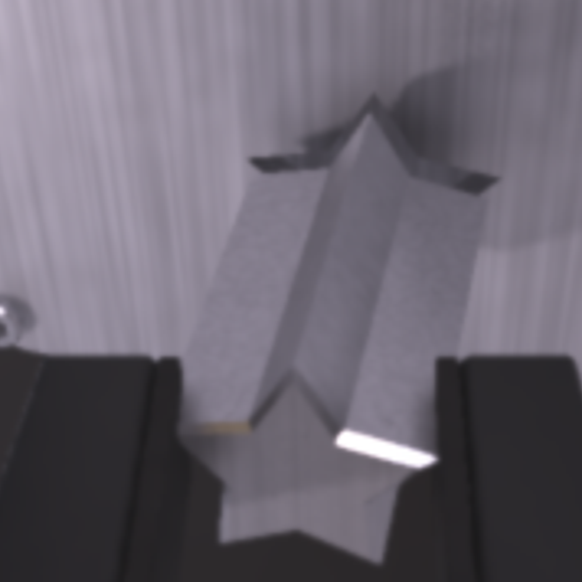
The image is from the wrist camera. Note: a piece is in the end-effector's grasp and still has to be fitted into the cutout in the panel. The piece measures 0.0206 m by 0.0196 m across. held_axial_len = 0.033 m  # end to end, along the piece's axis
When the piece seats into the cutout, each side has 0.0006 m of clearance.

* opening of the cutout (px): [373, 200]
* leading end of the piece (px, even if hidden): [370, 214]
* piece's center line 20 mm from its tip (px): [328, 361]
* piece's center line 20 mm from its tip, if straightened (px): [342, 380]
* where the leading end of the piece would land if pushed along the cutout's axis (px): [374, 185]

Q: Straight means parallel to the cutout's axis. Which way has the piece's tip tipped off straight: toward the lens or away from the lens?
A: Away from the lens, by 5.0°.

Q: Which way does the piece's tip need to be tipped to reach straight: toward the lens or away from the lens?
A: Toward the lens, by 5.0°.

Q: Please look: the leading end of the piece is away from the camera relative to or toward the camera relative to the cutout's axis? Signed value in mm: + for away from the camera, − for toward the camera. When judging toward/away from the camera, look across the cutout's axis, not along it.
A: -2

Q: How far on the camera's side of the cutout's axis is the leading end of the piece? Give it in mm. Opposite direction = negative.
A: 2

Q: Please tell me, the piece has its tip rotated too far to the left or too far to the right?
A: Too far to the right.

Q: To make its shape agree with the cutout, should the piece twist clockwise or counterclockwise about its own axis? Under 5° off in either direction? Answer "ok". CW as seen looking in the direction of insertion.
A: ok
